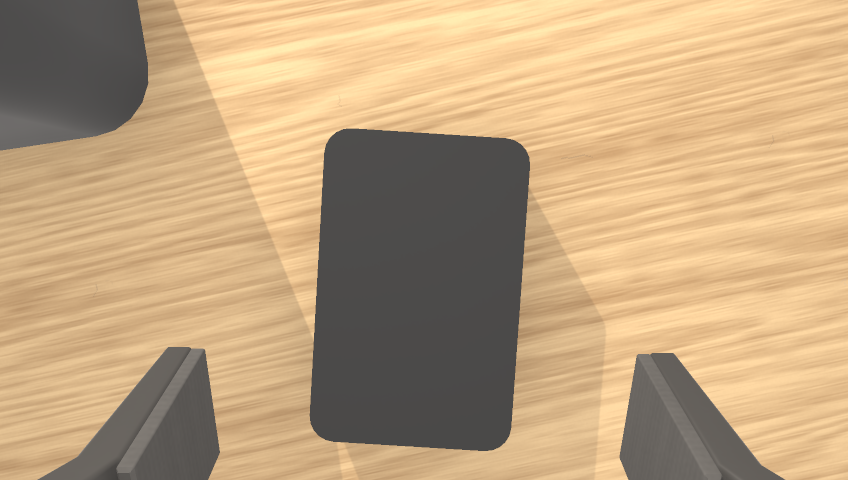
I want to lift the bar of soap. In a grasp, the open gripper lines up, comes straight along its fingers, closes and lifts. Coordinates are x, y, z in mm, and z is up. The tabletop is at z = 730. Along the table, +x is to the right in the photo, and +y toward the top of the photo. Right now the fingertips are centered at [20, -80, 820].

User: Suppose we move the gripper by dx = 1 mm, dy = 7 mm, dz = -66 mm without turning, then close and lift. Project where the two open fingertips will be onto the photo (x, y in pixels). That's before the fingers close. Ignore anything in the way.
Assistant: [292, 307] and [554, 311]

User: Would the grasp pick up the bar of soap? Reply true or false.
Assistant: true

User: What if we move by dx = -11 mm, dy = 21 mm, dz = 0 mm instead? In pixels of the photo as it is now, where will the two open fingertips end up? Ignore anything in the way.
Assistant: [151, 285] and [568, 290]

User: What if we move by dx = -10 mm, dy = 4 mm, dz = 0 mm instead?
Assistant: [157, 379] and [571, 384]

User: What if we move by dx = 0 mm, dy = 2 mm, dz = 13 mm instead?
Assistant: [186, 413] and [653, 419]

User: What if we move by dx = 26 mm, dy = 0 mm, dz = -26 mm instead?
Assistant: [368, 365] and [703, 369]
